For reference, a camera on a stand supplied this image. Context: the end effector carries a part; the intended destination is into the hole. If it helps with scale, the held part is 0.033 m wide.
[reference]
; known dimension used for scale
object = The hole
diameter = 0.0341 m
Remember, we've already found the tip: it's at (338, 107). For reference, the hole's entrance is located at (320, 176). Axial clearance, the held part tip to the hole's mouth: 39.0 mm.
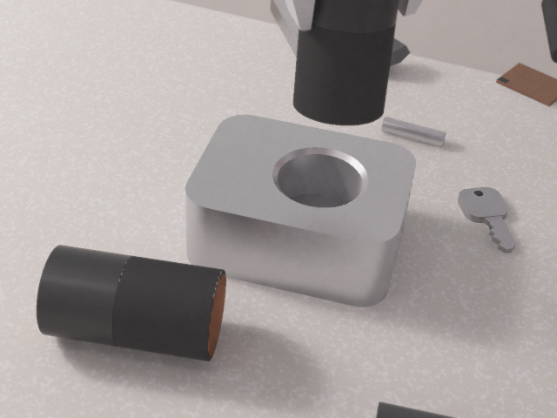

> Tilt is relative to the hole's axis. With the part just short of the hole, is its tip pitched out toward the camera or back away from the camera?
Out toward the camera
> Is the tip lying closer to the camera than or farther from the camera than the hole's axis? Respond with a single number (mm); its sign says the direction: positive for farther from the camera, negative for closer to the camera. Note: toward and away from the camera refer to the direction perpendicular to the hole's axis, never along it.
-8
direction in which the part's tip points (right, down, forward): [-0.07, 0.86, 0.50]
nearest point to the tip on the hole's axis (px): (329, 93)
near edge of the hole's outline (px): (317, 203)
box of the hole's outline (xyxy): [277, 150, 363, 204]
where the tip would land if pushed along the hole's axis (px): (328, 190)
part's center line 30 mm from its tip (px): (347, 26)
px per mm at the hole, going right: 2.5
